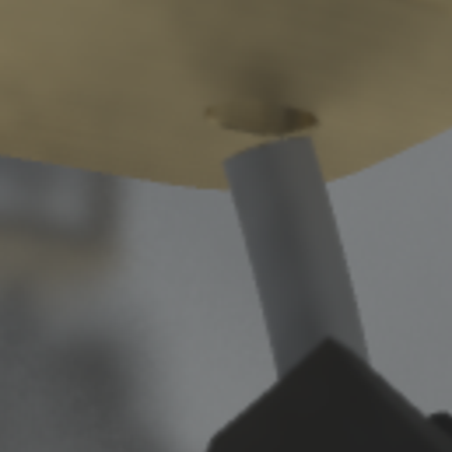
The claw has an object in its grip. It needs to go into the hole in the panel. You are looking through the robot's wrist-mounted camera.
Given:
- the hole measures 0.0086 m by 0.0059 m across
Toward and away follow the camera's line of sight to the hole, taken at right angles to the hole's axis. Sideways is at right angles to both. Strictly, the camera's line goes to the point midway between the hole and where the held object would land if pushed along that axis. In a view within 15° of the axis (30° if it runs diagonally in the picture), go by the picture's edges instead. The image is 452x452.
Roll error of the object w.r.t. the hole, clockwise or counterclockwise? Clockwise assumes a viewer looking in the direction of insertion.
Clockwise

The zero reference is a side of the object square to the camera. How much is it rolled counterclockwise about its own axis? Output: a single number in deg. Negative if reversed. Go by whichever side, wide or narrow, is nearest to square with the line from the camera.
29

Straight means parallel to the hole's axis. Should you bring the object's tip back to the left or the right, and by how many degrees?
The right, 18°

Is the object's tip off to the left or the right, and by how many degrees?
The left, 18°

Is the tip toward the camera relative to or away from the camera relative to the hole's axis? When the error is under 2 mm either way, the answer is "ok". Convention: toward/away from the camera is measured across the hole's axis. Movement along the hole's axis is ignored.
ok

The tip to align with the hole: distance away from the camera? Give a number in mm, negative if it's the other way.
0.8
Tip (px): [267, 148]
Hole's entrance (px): [262, 119]
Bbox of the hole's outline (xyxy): [207, 101, 317, 136]
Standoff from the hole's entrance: 2.4 mm
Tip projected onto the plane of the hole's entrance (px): [266, 115]
